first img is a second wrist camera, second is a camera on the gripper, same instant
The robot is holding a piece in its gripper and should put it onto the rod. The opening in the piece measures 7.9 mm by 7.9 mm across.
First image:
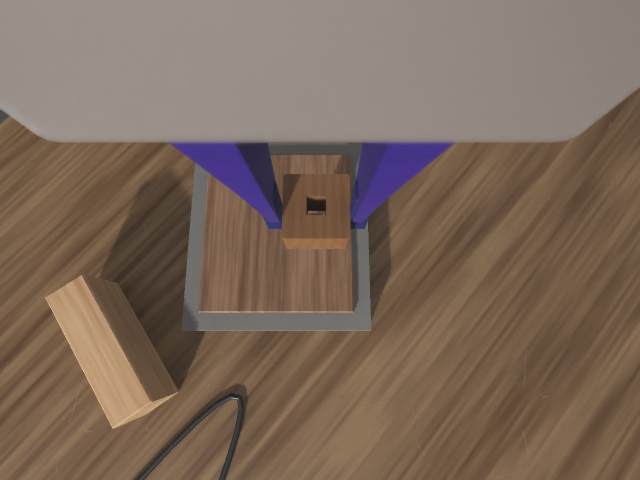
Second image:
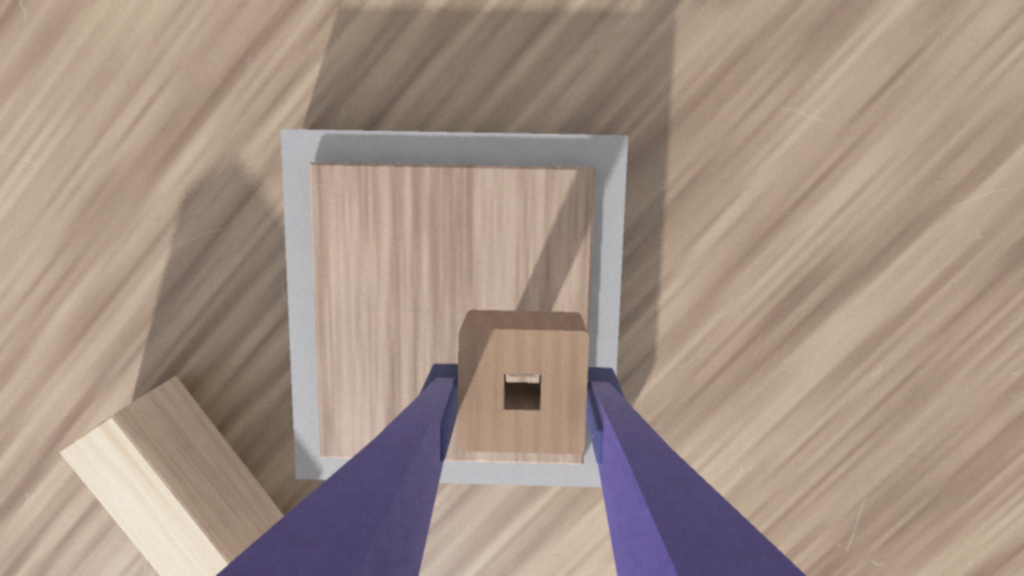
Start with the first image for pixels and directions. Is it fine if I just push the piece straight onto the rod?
Yes. It's lined up and straight, so guide it straight on.
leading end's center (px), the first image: [316, 219]
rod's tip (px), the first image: [316, 220]
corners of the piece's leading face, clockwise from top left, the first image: [286, 190], [346, 190], [347, 249], [285, 249]
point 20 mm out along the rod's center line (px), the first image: [316, 205]
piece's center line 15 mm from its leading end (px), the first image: [316, 208]
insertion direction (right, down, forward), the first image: [0.00, 0.24, 0.97]
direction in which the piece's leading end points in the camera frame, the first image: [0.00, 0.25, 0.97]
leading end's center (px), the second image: [522, 366]
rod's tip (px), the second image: [522, 363]
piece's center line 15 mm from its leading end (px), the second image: [522, 386]
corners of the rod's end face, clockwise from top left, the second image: [511, 352], [534, 353], [533, 375], [511, 374]
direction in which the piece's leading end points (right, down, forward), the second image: [0.02, -0.18, 0.98]
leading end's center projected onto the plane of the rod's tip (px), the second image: [522, 364]
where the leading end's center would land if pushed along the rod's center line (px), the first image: [316, 220]
